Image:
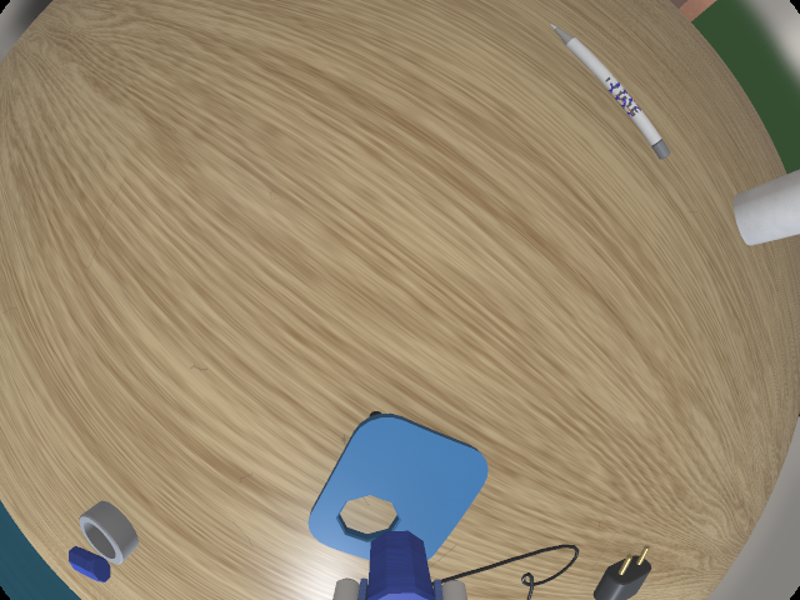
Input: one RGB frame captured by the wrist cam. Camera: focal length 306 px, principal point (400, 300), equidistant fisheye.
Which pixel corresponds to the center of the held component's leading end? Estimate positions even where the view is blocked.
(396, 547)

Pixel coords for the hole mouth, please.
(368, 519)

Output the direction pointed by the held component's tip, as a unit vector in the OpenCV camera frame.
[-0.05, 0.08, 1.00]

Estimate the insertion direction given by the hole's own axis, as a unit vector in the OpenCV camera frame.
[-0.12, 0.06, 0.99]

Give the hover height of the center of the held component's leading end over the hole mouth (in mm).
7.7

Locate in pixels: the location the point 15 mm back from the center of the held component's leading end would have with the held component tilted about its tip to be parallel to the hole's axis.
(402, 575)

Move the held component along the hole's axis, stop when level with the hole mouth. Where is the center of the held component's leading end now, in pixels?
(394, 534)

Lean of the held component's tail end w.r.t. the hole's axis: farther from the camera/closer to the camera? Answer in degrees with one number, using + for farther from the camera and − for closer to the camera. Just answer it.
-1

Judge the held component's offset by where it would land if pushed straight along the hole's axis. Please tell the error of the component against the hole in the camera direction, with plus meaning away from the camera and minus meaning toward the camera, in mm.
+8.9 mm

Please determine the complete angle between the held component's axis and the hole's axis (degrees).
4
